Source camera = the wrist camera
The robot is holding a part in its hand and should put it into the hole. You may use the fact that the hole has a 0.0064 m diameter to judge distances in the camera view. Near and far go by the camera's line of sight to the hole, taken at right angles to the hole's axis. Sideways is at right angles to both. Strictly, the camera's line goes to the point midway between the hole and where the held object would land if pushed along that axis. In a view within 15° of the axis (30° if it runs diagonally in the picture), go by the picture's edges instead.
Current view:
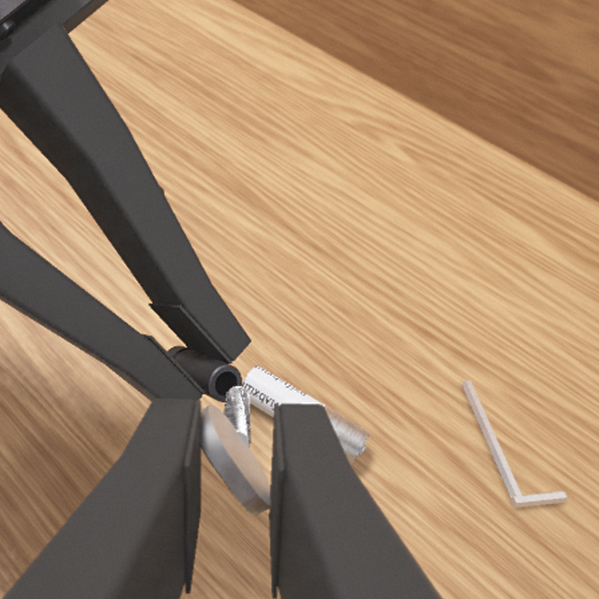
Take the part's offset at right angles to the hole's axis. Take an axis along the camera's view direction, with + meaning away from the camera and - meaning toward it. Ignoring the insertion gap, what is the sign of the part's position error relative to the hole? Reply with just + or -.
+
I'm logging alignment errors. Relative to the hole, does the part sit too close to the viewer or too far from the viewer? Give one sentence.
It sits too far from the viewer.
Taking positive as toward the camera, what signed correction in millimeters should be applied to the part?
+1 mm
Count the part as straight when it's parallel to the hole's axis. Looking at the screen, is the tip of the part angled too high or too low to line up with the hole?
Too high
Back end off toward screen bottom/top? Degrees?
Toward screen bottom, 16°
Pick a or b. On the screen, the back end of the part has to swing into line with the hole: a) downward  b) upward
b
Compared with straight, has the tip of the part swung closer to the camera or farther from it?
farther
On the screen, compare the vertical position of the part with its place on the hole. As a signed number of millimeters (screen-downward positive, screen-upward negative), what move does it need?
-2 mm
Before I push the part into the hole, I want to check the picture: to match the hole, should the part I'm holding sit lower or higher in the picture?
higher
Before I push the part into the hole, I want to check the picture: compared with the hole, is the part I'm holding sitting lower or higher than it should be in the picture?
lower
